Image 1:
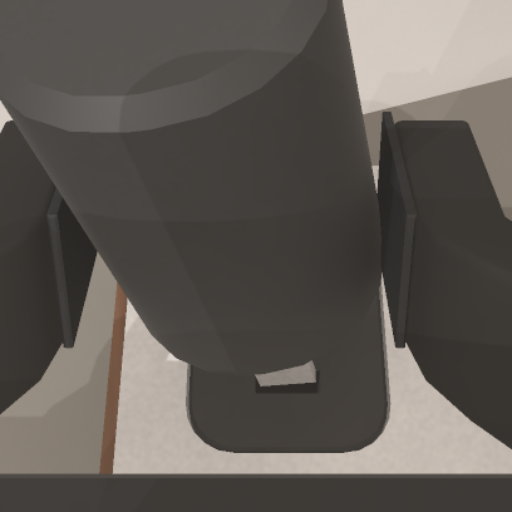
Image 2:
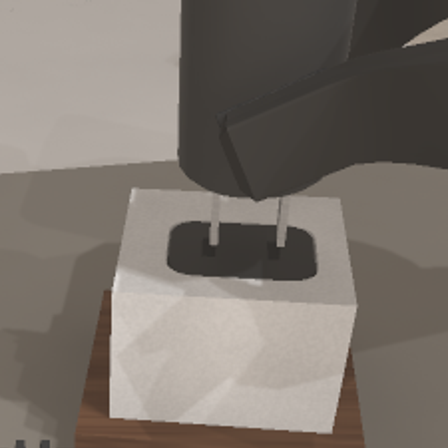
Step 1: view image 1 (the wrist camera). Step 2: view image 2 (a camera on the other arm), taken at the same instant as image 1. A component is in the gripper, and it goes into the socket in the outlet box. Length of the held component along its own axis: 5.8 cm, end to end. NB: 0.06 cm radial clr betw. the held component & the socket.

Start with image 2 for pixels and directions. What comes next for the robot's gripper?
Tilt the component's upper end 11° away from the camera, pivoting on its tip. Shift the component 0.8 mm left. Then slide it straight in.
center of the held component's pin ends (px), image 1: (287, 327)
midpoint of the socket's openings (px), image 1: (287, 330)
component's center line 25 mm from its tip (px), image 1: (244, 214)
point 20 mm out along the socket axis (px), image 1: (291, 250)
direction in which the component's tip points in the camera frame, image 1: [0.19, 0.58, 0.79]
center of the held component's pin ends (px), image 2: (246, 237)
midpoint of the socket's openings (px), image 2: (241, 249)
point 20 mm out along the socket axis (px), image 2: (252, 150)
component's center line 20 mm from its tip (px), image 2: (254, 147)
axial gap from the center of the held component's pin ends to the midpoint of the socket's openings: 2.5 mm
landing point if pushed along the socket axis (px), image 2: (245, 249)
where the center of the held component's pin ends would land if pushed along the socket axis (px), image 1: (287, 336)
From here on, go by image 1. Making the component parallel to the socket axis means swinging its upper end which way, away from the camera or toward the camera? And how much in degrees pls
1° toward
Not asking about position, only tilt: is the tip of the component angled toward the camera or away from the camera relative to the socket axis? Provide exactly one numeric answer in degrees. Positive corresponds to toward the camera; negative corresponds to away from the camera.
+1
